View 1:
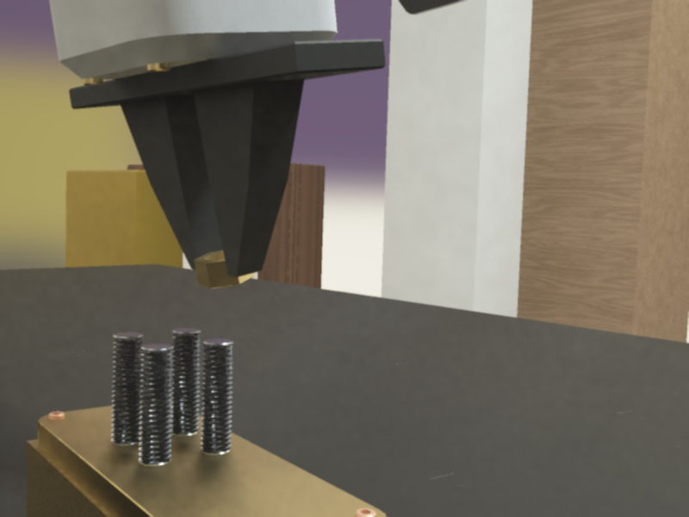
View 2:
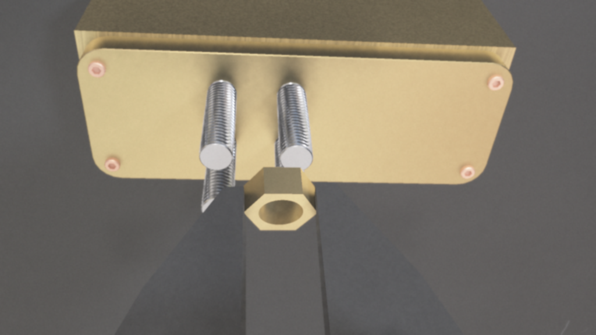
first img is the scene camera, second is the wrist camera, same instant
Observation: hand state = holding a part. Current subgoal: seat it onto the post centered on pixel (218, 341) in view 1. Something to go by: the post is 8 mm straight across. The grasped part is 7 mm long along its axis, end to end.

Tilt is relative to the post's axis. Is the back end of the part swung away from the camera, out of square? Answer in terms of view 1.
No

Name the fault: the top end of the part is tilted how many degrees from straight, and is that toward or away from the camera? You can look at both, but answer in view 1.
8 degrees toward the camera

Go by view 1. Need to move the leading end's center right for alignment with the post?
no

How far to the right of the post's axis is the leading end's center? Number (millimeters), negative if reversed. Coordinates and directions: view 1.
1.9

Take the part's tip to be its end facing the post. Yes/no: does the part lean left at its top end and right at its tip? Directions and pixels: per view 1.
yes

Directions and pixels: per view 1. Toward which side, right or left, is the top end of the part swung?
left

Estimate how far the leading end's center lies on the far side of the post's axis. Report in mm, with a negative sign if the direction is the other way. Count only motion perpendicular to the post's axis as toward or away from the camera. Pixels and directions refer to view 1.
6.2

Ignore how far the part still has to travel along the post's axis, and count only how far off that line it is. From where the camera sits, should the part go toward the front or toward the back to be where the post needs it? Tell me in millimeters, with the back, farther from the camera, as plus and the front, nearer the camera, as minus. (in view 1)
-6.2 mm
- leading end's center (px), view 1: x=226, y=280
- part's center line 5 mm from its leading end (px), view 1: x=223, y=262
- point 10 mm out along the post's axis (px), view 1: x=218, y=302
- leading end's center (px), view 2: x=279, y=185
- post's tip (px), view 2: x=296, y=159
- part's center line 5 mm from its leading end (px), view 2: x=280, y=205
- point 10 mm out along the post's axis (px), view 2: x=298, y=187
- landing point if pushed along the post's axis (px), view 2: x=277, y=142
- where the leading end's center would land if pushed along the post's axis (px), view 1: x=225, y=336

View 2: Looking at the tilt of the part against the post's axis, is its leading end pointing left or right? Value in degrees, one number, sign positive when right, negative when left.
-1
